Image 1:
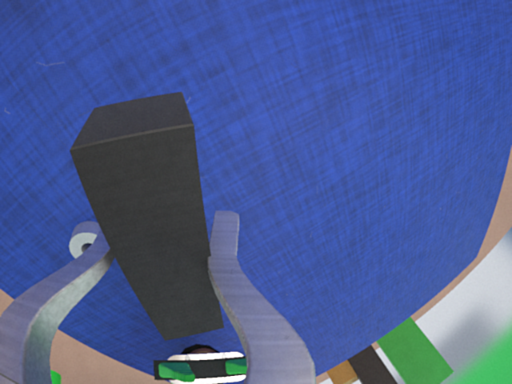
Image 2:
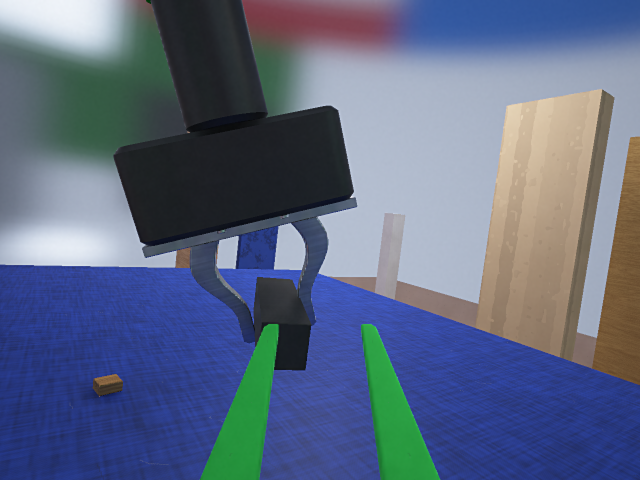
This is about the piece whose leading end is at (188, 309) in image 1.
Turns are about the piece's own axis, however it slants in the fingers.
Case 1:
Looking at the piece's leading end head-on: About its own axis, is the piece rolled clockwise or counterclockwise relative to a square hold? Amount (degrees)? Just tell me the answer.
Clockwise, 19.6°
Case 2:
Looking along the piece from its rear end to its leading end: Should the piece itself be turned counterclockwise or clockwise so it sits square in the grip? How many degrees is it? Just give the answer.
Clockwise, 19.6°
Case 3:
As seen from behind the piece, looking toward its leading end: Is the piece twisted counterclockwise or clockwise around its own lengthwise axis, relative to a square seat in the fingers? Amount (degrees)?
Counterclockwise, 19.6°
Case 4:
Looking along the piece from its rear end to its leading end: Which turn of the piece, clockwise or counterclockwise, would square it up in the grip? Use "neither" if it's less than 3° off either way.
Clockwise
